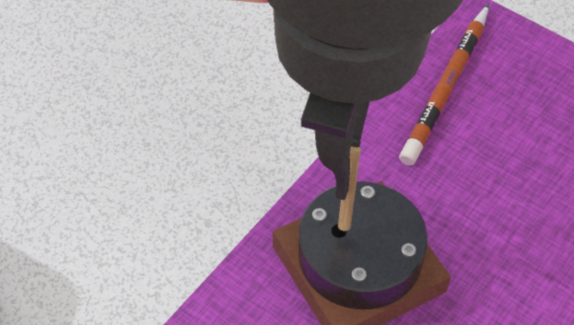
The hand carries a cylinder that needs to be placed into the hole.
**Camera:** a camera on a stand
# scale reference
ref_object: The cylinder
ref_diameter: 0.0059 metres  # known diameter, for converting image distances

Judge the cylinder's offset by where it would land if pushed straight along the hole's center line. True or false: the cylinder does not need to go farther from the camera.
False
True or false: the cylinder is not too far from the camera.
True
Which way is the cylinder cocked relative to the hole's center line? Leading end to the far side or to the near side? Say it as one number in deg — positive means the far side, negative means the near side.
-14
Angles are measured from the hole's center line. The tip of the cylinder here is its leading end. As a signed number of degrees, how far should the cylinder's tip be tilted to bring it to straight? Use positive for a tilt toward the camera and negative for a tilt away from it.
-14°
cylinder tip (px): [344, 226]
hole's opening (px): [339, 230]
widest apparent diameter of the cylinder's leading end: 13 px
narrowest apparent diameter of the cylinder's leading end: 9 px
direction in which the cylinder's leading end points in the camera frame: [-0.05, 0.75, 0.66]
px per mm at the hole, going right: 2.1
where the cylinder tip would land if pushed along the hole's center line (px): [343, 235]
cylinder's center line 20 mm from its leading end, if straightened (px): [346, 203]
